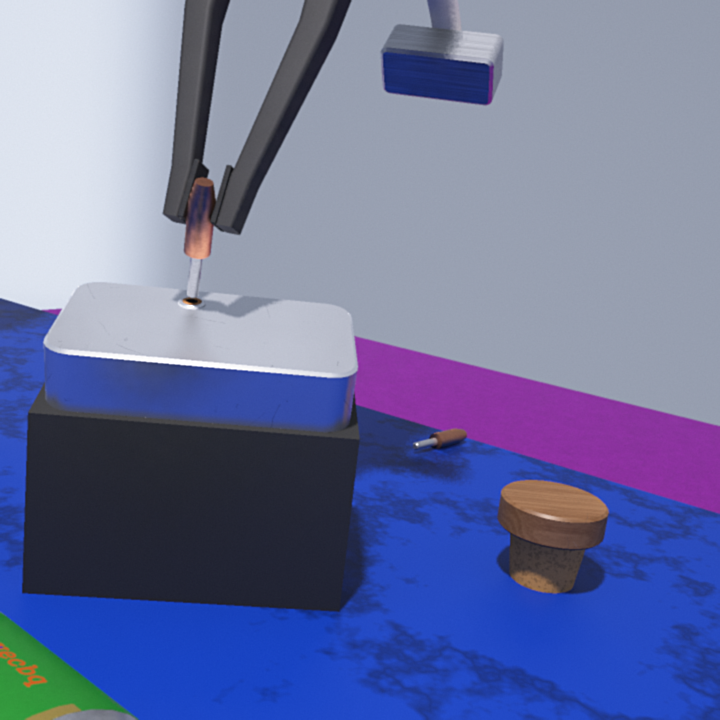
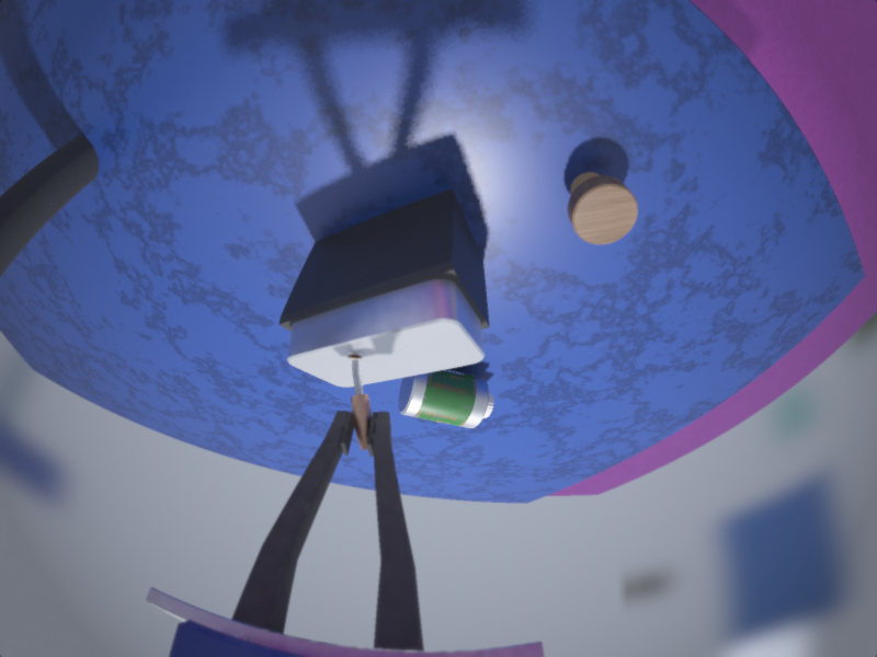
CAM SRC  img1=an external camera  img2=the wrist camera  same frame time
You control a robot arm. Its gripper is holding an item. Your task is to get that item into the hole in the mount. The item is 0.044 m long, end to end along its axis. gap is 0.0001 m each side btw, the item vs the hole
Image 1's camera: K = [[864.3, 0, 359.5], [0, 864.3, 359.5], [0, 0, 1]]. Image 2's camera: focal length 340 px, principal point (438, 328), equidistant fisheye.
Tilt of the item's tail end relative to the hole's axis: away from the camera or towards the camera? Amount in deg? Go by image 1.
towards, 11°
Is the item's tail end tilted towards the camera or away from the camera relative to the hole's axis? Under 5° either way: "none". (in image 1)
towards
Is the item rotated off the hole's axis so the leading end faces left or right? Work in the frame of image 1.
left
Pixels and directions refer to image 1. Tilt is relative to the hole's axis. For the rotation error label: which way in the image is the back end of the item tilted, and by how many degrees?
Right, 3°
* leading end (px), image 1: (192, 295)
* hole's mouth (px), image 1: (192, 301)
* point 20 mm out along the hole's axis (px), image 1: (194, 247)
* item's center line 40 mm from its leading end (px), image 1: (203, 193)
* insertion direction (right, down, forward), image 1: [-0.13, 0.89, 0.45]
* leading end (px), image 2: (354, 360)
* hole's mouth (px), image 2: (354, 356)
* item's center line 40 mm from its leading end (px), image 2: (366, 441)
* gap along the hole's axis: 2.1 mm
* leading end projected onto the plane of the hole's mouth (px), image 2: (354, 356)
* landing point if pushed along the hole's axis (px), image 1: (192, 301)
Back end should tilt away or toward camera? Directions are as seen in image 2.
toward
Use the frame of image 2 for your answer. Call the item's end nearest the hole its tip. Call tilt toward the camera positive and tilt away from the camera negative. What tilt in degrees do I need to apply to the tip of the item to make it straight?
-6°
